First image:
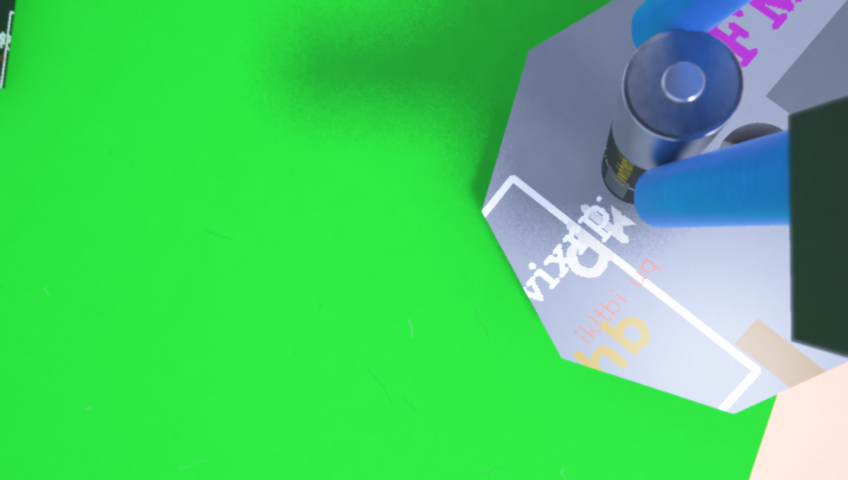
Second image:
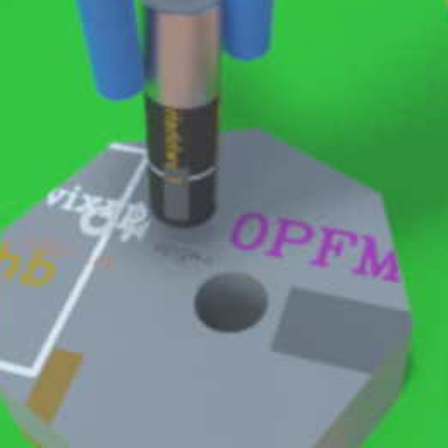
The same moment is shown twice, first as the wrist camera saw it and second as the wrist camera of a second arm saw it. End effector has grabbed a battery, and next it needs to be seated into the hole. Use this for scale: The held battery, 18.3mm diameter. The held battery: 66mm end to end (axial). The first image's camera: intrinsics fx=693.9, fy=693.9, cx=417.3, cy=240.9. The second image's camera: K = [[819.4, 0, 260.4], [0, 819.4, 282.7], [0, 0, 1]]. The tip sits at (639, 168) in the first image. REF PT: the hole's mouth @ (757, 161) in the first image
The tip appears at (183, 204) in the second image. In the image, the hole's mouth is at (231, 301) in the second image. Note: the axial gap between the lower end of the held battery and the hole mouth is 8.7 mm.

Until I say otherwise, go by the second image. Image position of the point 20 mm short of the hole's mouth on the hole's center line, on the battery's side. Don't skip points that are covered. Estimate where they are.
(225, 254)
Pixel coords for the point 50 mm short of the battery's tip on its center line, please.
(182, 49)
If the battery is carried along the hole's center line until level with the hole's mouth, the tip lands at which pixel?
(187, 225)
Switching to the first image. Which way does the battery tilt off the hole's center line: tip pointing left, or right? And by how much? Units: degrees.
0 deg
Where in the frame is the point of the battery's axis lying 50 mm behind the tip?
(668, 111)
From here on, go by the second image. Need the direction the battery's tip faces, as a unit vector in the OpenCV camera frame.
[-0.07, 0.62, 0.78]
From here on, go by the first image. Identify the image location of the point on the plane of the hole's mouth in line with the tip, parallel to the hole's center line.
(635, 171)
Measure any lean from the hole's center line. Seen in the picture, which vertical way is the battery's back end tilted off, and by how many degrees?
Up, 7°
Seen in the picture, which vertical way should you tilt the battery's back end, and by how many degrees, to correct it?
Down, 7°
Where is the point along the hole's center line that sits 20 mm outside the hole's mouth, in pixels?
(781, 152)
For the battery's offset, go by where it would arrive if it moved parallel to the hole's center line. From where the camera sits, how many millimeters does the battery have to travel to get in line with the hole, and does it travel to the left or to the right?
29.4 mm, to the right
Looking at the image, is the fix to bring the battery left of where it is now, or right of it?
The fix is to bring it right.
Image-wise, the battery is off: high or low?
Low
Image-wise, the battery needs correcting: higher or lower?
Higher
